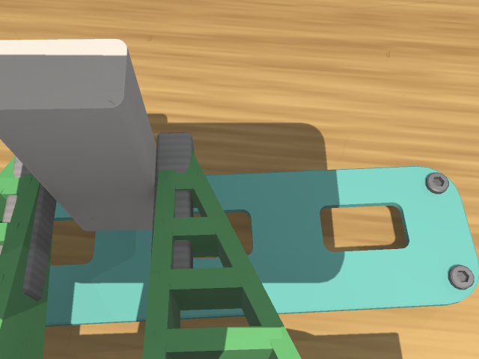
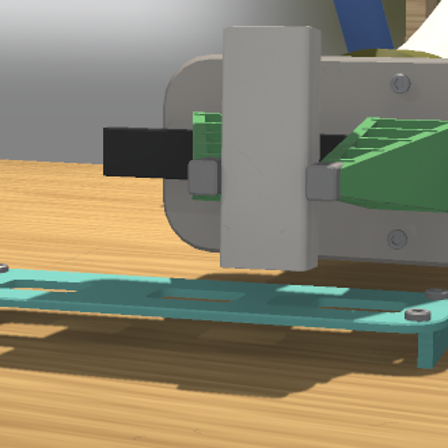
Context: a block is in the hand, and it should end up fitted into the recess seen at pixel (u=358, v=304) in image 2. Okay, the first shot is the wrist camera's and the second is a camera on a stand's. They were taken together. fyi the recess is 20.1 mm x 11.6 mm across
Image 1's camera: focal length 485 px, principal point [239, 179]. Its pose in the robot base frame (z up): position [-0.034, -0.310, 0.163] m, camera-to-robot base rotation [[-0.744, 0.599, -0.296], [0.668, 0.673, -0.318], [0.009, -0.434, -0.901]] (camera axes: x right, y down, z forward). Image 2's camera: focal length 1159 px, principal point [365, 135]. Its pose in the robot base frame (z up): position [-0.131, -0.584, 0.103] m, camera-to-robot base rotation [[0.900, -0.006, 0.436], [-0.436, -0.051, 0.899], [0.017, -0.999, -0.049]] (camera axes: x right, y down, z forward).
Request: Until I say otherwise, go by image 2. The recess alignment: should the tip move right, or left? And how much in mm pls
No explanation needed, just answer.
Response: right, 19.0 mm

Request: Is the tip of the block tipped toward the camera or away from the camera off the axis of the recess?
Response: toward

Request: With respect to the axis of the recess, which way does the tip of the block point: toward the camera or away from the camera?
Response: toward
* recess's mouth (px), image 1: [51, 241]
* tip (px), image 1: [125, 207]
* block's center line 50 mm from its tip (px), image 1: [50, 73]
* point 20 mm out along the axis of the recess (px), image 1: [16, 208]
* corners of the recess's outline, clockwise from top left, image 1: [11, 219], [96, 215], [93, 263], [3, 268]
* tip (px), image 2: [269, 266]
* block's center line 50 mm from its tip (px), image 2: [272, 29]
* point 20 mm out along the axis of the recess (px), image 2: [360, 210]
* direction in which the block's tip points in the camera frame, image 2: [-0.01, 1.00, 0.00]
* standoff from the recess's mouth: 7.8 mm
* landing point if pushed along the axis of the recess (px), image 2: [268, 303]
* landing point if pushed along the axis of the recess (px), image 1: [132, 220]

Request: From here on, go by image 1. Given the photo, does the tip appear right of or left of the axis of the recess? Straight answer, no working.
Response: right

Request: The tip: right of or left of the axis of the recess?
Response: right

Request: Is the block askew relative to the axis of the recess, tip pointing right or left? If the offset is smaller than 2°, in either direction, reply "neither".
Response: neither
